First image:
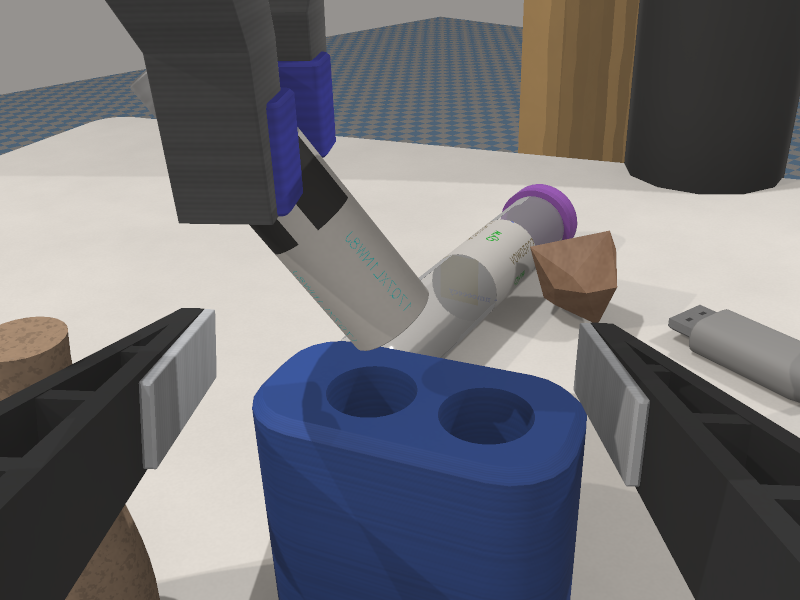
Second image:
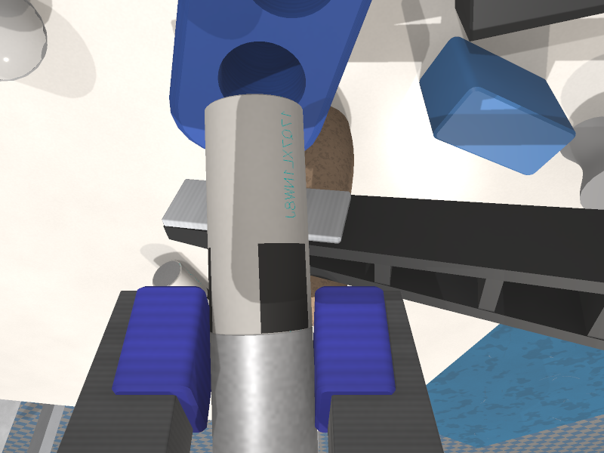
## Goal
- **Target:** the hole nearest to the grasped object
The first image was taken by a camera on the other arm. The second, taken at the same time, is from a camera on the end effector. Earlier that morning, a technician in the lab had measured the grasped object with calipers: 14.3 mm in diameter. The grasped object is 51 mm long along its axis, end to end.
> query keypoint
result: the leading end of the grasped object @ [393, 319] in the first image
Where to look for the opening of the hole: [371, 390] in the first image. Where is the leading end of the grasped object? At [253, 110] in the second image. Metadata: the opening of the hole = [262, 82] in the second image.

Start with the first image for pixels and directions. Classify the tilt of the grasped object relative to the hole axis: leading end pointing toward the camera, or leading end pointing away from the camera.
Toward

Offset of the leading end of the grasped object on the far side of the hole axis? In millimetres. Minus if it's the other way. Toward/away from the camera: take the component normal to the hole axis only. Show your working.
The first image: leading end at [393, 319], hole at [371, 390]
The second image: leading end at [253, 110], hole at [262, 82]
Let g be the gap along the axis, d the offset away from the first image's camera, and s the offset to the right in the first image
s ≈ 3.9 mm
In the first image it looks 10.7 mm out along the axis: 0.83 g + 0.56 d - 0.01 s = 10.7
In the second image it looks -0.8 mm across the axis (right is positive): -0.95 d - 0.3 s = -0.8
Solving: g = 13.2 mm, d = -0.4 mm
So: -0.4

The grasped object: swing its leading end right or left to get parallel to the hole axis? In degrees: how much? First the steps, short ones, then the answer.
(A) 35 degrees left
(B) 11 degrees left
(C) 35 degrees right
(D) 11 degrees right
Leading end at [393, 319]
20 mm back along its center line: [311, 222]
If it were straight, that would be at [388, 198]
The difference has a component of 78.3 px left
At about 6.89 px/mm, that's 78.3 / 6.89 = 11.4 mm
Its tail end leans asin(11.4 / 20) = 35° that way, so its leading end points right
So: A

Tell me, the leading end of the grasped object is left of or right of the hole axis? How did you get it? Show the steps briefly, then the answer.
Leading end at [393, 319], hole at [371, 390]
Gap along the axis ≈ 13.2 mm
Pushed straight in, it lands at [395, 390]
Its miss has a component of 24.1 px right
Scale that way ≈ 6.14 px/mm
Offset = 24.1 / 6.14 = 3.9 mm
So: Right
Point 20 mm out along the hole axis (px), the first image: [365, 280]
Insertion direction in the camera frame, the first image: [0.03, 0.89, 0.46]
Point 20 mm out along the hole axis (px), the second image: [254, 161]
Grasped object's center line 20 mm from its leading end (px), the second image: [258, 246]
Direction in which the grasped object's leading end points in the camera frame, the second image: [-0.04, -0.99, 0.10]
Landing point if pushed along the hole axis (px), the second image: [259, 61]
